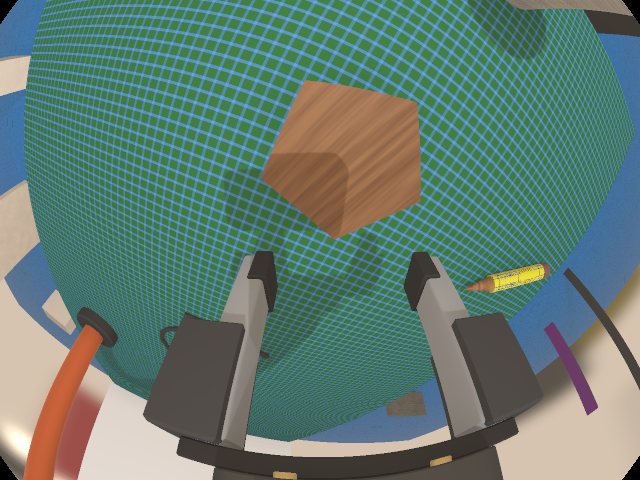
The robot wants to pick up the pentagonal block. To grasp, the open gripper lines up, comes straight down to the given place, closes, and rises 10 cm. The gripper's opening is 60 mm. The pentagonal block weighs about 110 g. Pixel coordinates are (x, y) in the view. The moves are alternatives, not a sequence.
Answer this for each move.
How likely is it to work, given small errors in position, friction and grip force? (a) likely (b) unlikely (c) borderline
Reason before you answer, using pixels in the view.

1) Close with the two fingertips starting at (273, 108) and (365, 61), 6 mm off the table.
Way in: clear.
The fingers overlap it by 38 mm from their tips.
They meet a corner or a slope.
That's too steep for friction to hold.
Answer: b

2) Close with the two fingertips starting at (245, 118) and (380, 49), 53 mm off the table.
Way in: clear.
Between the pads: nothing. They close 9 mm short of it.
Answer: b
